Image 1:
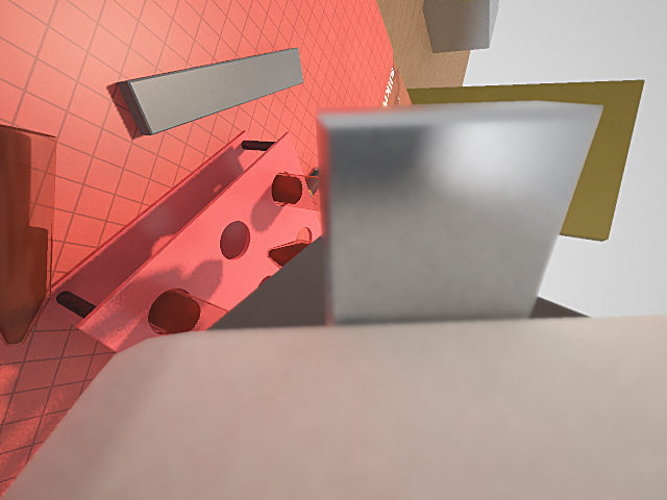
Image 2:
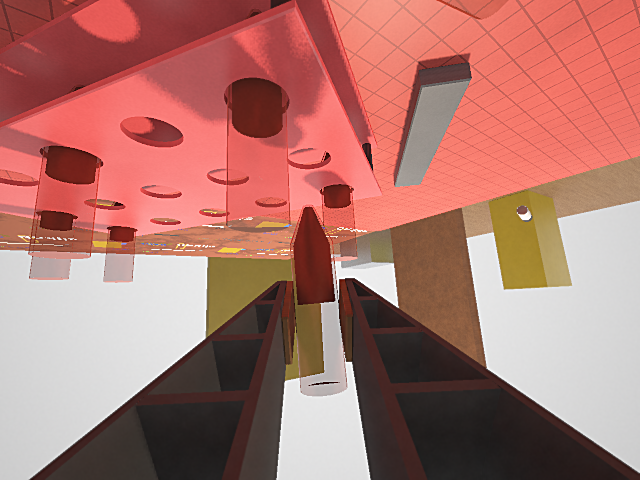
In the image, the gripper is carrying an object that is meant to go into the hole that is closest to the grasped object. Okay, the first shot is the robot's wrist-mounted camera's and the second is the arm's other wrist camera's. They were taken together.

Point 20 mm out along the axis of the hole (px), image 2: [311, 206]
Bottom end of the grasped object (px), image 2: [308, 206]
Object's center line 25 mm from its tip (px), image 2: [313, 270]
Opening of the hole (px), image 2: [308, 159]
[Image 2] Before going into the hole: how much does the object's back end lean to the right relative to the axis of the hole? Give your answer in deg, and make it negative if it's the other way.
2.2
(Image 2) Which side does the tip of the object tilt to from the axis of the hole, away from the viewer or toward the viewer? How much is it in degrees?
0.2° toward
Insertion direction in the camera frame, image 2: [-0.05, -0.98, 0.20]
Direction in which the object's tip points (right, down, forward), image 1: [-0.87, -0.17, 0.47]
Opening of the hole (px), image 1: [235, 240]
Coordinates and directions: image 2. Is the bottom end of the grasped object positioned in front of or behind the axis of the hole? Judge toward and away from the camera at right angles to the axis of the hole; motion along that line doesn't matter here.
In front
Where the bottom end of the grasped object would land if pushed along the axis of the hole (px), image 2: [305, 158]
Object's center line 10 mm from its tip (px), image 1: [288, 257]
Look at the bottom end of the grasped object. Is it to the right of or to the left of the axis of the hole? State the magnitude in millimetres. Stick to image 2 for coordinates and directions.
1.3 mm left
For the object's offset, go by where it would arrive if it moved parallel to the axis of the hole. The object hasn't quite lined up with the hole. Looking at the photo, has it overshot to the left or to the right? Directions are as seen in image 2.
It has overshot to the left.
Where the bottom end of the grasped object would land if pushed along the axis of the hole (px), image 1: [235, 244]
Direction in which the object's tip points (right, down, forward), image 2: [-0.09, -0.98, 0.20]
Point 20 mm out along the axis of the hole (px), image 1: [270, 249]
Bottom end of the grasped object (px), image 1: [269, 253]
